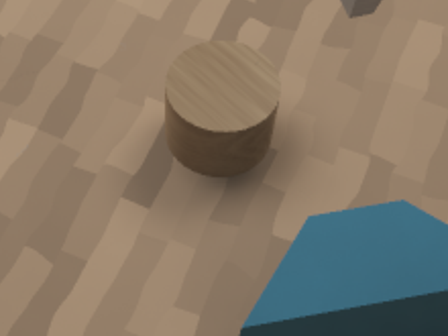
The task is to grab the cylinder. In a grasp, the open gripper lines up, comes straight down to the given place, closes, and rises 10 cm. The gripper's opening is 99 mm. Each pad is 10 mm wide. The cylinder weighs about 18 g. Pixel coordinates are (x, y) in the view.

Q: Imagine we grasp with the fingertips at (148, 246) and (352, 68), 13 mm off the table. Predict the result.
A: A finger catches its edge, and pushes it aside.
